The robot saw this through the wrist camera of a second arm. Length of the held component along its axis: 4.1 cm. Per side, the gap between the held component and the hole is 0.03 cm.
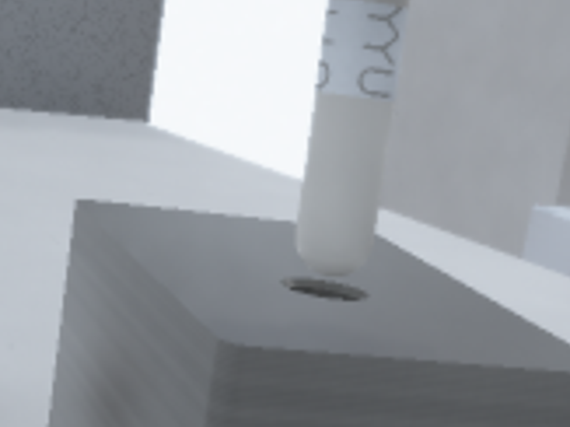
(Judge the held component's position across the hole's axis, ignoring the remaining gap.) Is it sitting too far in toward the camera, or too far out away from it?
Too far in toward the camera
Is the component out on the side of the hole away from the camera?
No
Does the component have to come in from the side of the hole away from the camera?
No
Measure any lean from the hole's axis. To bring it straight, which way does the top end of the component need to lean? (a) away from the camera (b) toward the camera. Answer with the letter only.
b
